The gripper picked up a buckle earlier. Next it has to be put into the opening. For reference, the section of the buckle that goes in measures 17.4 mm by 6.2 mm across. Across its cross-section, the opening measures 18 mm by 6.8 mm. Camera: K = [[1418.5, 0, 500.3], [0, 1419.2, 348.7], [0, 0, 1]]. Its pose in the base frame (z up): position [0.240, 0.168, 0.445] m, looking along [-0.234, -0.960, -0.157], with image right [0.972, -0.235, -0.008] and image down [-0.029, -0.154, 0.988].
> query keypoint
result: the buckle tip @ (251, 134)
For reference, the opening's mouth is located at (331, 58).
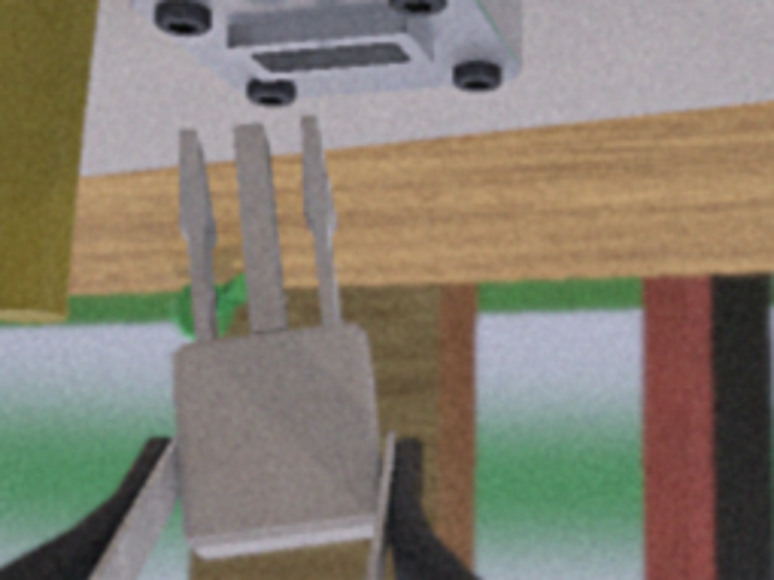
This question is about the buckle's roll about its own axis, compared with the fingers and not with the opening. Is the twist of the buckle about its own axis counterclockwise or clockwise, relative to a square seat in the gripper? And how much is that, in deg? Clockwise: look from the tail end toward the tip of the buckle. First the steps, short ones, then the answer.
Across its tip, its midline runs from (184, 141) to (318, 126)
Square in the fingers, that would run from (183, 141) to (318, 126)
So it's rolled about 1° counterclockwise
Answer: 1° counterclockwise

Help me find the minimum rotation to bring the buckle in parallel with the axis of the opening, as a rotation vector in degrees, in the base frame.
[6, -10, 0]

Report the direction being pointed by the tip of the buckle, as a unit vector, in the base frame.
[-0.17, -0.10, -0.98]

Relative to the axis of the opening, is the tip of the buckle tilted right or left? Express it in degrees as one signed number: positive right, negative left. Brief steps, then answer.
Tip at (251, 134)
30 mm back along its center line: (274, 380)
If it were straight, that would be at (242, 390)
The difference has a component of 32.6 px right
At about 9.09 px/mm, that's 32.6 / 9.09 = 3.6 mm
Its tail end leans asin(3.6 / 30) = 7° that way, so its tip points left
Answer: -7

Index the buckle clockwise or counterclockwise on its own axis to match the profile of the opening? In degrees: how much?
15° counterclockwise

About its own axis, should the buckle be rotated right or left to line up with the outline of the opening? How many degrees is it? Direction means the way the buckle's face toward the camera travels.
15° left

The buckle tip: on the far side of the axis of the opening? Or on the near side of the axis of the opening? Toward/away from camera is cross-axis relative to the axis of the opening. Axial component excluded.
Far side

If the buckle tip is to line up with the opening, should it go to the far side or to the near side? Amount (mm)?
3.2 mm to the near side

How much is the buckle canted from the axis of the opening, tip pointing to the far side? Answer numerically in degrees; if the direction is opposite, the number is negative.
9

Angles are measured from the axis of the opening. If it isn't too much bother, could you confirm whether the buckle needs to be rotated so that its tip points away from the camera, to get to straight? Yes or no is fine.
No

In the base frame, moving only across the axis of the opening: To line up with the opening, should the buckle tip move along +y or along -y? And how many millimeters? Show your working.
Move right ≈ 8.9 mm, along [0.92, -0.38, 0.00]
Move to the far side ≈ -3.2 mm, along [-0.38, -0.92, 0.00]
y: 8.9 × -0.38 + -3.2 × -0.92 = -0.4 mm
Answer: 0.4 mm -y

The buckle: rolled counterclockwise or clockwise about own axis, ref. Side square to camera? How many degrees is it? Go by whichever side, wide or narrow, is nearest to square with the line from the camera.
6° counterclockwise

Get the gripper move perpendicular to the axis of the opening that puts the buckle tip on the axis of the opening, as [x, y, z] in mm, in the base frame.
[9.4, -0.4, 0.0]

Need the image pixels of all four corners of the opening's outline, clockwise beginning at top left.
(246, 53), (396, 41), (413, 62), (270, 73)

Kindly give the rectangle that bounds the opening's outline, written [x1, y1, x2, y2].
[246, 41, 413, 73]

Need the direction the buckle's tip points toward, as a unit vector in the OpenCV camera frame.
[-0.13, -0.95, 0.29]

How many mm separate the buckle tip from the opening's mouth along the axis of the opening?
8.7 mm

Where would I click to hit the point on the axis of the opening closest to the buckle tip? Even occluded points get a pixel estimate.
(329, 129)

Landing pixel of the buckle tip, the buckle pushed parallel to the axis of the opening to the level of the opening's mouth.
(254, 63)
